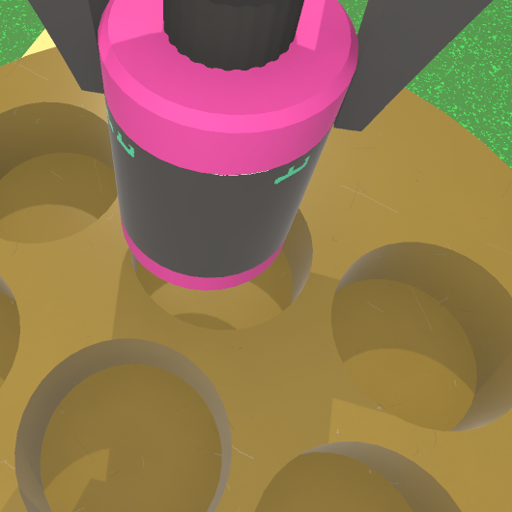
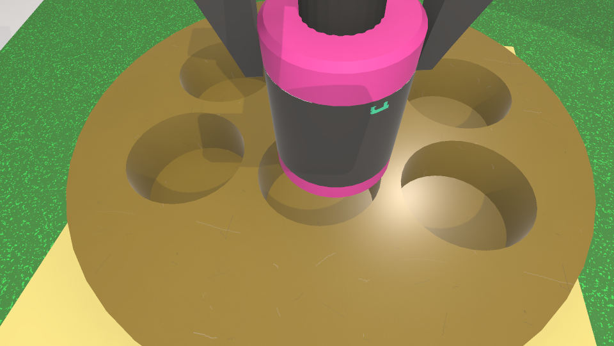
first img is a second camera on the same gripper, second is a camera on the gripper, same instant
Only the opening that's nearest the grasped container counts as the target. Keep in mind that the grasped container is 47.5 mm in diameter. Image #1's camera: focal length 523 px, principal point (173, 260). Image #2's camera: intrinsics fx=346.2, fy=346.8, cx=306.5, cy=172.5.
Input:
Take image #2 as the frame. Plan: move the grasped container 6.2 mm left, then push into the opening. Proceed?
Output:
Not yet. Swing the grasped container's top 3° farther from the camera, pivoting on its leading end. Then make that move, and slide it straight in.
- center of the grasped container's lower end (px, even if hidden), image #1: (203, 218)
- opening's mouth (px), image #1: (221, 242)
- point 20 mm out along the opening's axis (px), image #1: (227, 209)
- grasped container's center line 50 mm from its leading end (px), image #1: (221, 87)
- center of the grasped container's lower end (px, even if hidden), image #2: (333, 151)
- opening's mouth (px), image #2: (319, 170)
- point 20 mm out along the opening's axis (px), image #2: (319, 142)
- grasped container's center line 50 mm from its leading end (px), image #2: (338, 55)
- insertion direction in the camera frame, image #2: [0.03, 0.59, 0.81]
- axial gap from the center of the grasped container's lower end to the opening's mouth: 12.8 mm
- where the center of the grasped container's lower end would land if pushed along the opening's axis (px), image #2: (332, 169)
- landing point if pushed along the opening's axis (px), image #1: (201, 239)
